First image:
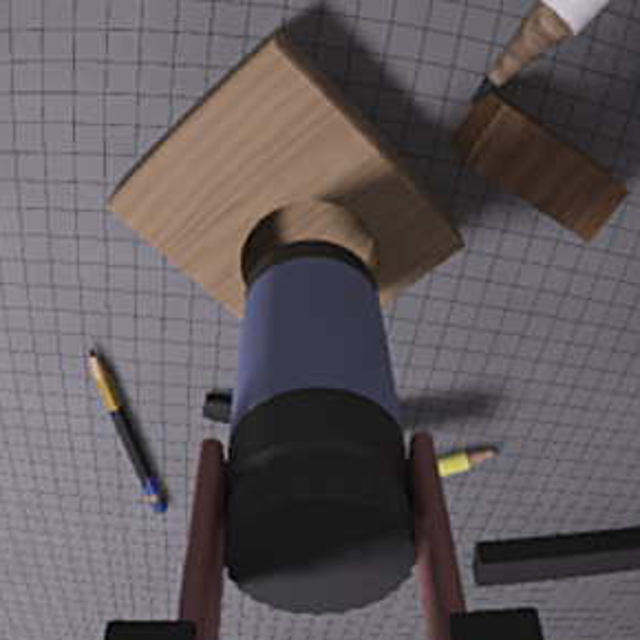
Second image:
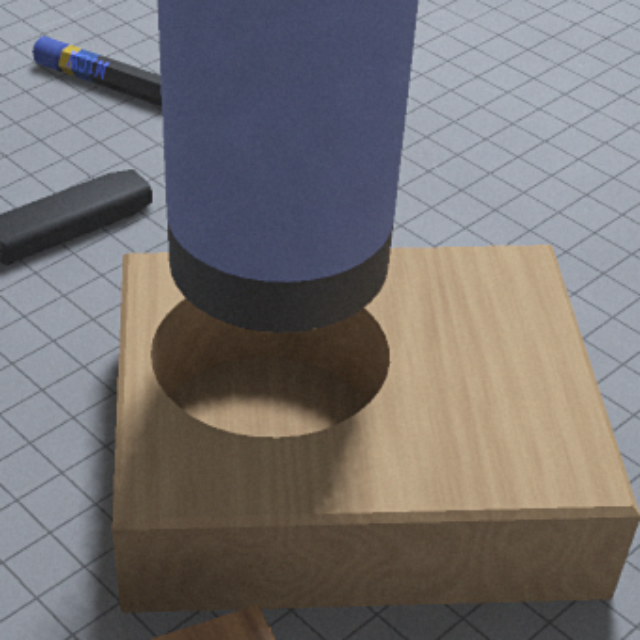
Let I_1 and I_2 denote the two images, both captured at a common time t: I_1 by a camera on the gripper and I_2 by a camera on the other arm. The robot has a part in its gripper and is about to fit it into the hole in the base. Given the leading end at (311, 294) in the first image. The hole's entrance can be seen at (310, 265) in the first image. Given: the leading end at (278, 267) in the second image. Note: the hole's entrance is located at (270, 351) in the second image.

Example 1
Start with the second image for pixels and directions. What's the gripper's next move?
It's lined up and straight, so push it straight in.

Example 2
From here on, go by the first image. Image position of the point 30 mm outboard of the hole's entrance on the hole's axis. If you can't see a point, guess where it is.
(312, 314)

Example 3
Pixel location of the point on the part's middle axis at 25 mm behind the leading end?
(313, 342)

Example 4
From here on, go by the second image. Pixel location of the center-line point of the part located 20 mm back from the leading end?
(281, 174)

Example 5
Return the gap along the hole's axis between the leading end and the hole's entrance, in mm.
21

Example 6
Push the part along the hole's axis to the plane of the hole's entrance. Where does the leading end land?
(275, 353)

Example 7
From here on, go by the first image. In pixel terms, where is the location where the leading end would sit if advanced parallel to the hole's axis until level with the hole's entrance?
(310, 261)
